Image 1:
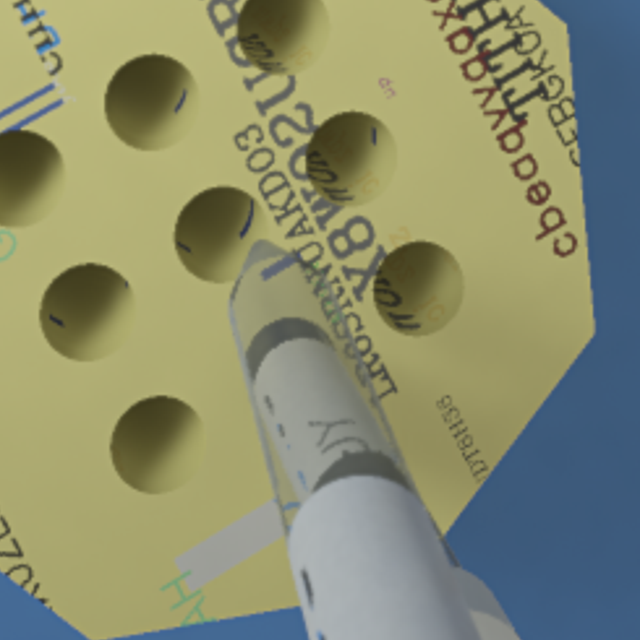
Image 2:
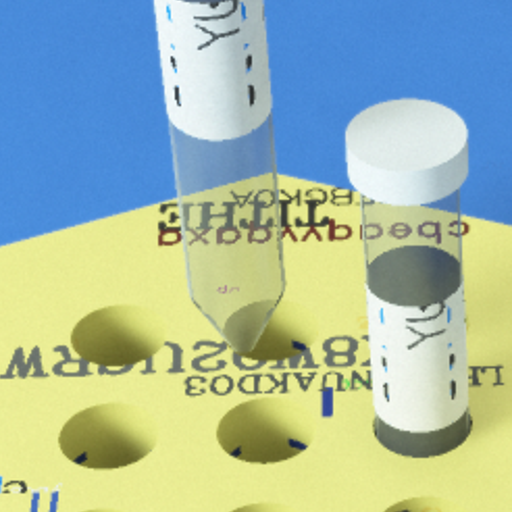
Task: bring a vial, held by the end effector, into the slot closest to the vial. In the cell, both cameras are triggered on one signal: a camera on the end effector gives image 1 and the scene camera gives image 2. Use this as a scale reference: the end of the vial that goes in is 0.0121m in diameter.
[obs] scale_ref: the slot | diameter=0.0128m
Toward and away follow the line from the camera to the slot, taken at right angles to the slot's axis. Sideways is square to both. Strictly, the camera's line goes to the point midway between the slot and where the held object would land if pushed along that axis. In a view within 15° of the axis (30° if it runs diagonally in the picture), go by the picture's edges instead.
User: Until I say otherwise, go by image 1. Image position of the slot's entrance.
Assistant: (221, 234)
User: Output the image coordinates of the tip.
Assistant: (263, 251)
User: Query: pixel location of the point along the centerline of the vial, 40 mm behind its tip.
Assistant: (357, 531)
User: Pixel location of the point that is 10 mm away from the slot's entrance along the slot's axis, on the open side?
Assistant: (242, 275)
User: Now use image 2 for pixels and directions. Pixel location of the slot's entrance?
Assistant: (266, 430)
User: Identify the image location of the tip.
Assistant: (242, 344)
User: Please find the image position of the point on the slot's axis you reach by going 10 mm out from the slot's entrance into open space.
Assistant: (260, 371)
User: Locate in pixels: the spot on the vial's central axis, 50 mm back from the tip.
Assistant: (213, 49)
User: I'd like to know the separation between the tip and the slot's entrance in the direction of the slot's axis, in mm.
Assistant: 12 mm
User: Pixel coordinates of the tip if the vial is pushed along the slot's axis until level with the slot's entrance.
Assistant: (250, 412)
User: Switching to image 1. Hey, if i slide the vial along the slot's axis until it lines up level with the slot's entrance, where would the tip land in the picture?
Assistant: (237, 206)
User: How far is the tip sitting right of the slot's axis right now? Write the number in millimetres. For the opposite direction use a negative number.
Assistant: 4
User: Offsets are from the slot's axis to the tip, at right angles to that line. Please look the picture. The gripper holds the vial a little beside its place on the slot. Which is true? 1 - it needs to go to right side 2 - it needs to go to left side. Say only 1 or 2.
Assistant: 2
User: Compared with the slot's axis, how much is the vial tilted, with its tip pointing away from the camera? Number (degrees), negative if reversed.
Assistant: -1
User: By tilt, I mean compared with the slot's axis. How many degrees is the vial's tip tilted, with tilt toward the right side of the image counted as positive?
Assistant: 7°
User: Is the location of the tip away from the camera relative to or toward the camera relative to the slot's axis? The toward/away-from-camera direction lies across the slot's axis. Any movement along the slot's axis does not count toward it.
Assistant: toward
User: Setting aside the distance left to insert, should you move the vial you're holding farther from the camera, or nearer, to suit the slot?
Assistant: Farther
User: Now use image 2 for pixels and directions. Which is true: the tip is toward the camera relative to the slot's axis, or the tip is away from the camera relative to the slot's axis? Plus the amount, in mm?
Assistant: away, 4 mm
